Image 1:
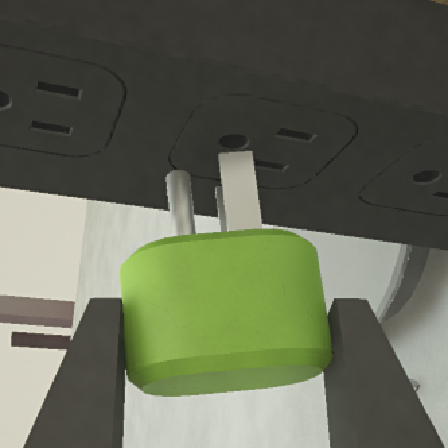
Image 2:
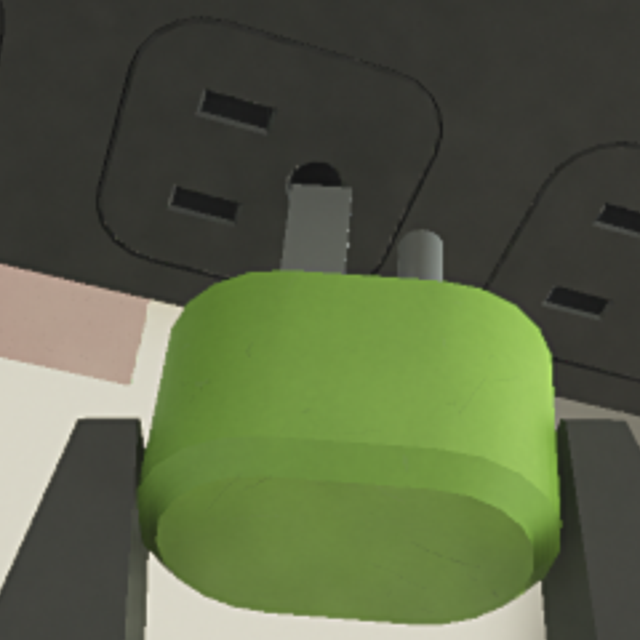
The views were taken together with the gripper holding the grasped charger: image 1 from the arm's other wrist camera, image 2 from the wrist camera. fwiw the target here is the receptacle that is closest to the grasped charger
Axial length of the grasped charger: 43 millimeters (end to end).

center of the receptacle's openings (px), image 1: (259, 147)
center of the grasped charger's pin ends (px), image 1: (207, 172)
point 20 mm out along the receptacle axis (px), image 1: (262, 237)
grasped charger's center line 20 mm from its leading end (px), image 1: (217, 265)
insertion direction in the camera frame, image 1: [0.00, -0.97, 0.24]
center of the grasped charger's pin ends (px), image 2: (366, 240)
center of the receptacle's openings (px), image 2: (265, 172)
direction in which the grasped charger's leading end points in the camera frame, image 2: [0.09, -0.78, 0.63]
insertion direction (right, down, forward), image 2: [-0.01, -0.76, 0.65]
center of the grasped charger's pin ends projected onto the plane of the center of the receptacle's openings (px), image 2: (363, 198)
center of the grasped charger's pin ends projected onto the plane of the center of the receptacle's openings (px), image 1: (206, 138)

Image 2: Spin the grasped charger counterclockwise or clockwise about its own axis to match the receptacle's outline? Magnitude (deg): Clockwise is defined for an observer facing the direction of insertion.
clockwise, 17°

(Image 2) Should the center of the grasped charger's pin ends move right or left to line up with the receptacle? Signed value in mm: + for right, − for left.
-10.8

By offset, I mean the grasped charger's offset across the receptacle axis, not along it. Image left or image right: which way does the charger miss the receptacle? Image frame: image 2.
Image right

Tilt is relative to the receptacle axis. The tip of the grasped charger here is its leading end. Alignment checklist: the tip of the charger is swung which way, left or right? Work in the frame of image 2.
right

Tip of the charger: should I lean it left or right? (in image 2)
Left.

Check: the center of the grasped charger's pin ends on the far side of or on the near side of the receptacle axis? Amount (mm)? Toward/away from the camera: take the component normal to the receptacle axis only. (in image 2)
far side, 4.1 mm
